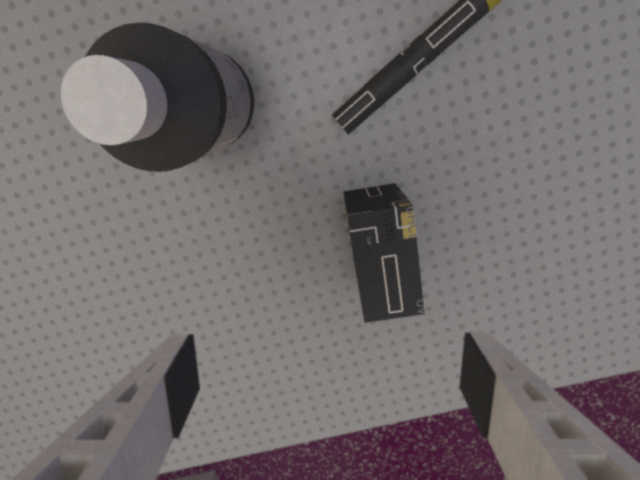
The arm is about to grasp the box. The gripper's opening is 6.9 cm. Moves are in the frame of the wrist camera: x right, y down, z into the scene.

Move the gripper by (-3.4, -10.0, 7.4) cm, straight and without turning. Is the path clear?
No.
